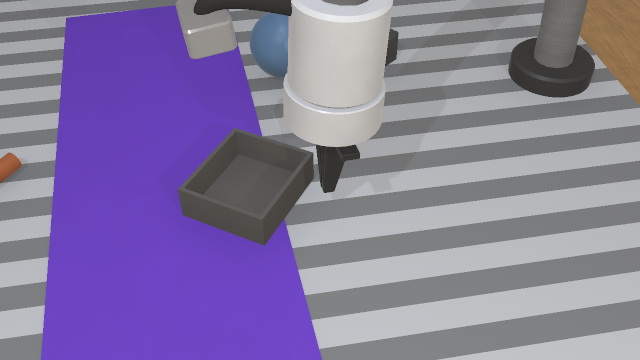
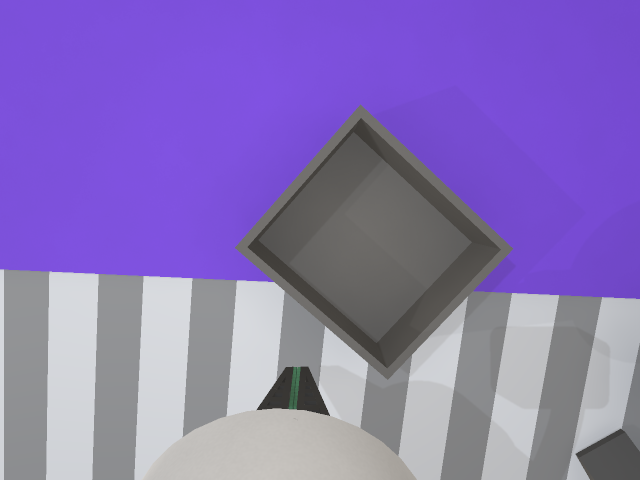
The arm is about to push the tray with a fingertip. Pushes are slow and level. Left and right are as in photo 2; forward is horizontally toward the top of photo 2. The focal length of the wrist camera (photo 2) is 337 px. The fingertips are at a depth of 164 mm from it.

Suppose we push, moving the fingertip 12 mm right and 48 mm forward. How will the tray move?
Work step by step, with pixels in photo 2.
The push goes from (297, 375) to (321, 279).
In photo 2, it goes mostly up.
The center of mass is at (367, 243). Projected to the push's height, it's at (372, 246).
The push's line passes left of the center of mass.
Pushing up, left of the center of mass, turns it clockwise.
Answer: It slides, and turns clockwise by about 10° (seen from above).
